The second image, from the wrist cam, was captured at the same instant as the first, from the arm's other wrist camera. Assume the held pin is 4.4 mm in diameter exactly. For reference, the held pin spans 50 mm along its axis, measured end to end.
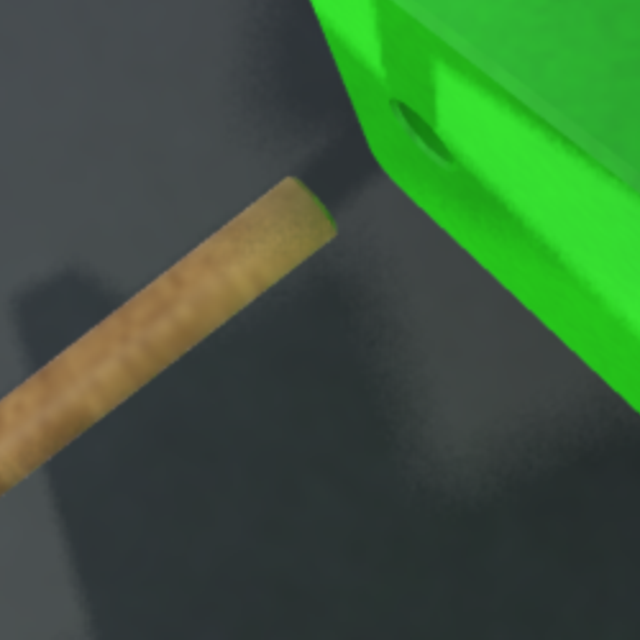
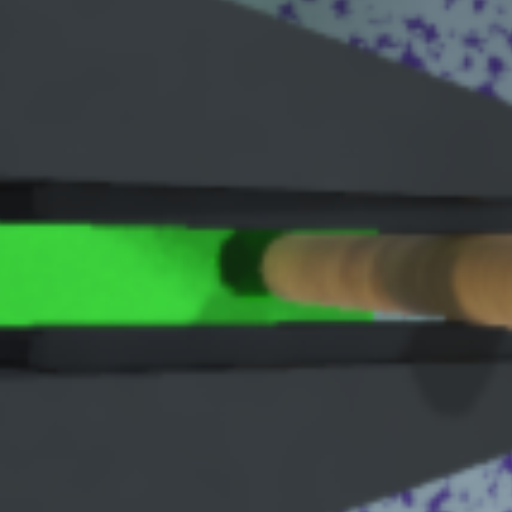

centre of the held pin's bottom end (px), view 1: [315, 202]
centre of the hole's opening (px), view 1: [422, 135]
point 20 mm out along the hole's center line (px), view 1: [158, 339]
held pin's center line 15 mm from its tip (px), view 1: [119, 355]
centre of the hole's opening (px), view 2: [258, 260]
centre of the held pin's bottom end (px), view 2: [296, 267]
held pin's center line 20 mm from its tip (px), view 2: [385, 273]
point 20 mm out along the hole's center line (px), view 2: [339, 264]
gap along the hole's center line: 7.5 mm
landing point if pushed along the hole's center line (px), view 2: [267, 266]
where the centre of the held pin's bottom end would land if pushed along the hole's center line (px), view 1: [413, 126]
